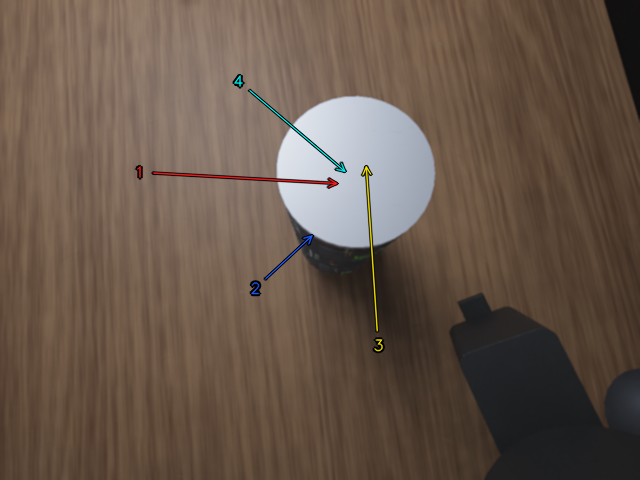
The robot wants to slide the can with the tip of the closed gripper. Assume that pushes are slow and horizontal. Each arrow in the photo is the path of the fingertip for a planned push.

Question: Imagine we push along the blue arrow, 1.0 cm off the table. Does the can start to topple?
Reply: No
